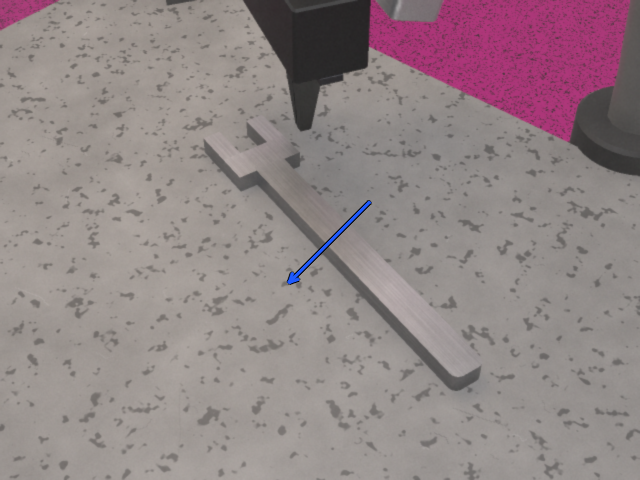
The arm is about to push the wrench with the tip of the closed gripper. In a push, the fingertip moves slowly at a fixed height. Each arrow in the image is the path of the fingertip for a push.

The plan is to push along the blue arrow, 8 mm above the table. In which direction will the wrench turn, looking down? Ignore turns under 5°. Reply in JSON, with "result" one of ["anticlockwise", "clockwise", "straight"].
{"result": "clockwise"}
